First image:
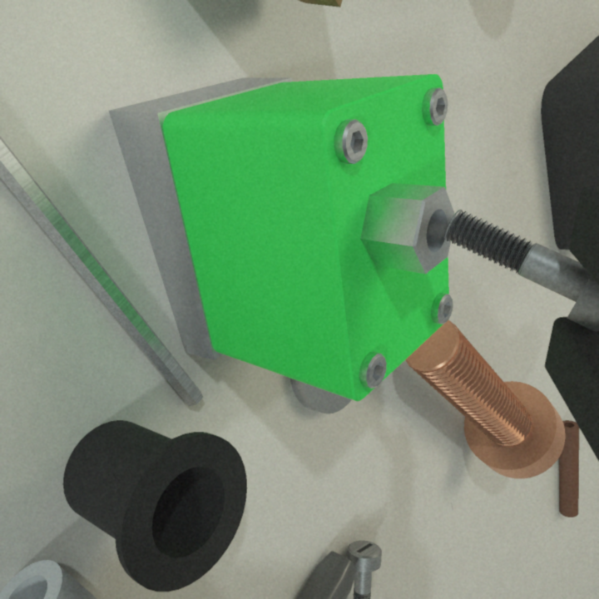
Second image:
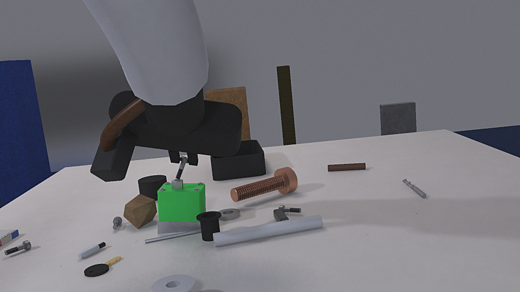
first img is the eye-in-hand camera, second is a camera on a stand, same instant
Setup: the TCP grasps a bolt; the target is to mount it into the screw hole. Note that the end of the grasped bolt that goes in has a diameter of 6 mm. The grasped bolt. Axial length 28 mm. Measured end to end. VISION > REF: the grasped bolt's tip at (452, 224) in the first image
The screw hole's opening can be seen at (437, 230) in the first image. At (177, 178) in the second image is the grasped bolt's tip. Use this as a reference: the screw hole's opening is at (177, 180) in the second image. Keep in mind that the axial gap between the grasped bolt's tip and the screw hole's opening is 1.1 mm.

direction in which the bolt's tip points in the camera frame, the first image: [-0.80, -0.46, 0.37]

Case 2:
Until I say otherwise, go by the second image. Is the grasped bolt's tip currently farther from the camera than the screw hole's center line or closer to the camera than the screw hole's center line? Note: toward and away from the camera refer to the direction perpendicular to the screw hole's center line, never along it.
farther

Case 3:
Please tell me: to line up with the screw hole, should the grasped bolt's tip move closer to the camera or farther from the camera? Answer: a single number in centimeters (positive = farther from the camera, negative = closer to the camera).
-0.3
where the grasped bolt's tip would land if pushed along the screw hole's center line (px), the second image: (177, 179)
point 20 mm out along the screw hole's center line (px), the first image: (560, 246)
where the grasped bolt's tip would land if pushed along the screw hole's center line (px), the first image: (446, 223)
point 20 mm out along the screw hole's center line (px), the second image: (176, 164)

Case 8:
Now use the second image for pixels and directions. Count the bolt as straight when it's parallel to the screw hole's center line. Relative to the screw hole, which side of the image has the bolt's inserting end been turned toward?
Left

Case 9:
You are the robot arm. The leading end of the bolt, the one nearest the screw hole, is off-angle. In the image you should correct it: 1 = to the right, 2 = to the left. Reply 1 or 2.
1
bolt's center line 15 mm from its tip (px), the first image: (536, 263)

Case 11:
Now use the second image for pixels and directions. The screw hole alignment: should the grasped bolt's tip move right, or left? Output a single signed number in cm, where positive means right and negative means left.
-0.1
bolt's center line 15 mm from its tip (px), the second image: (181, 167)
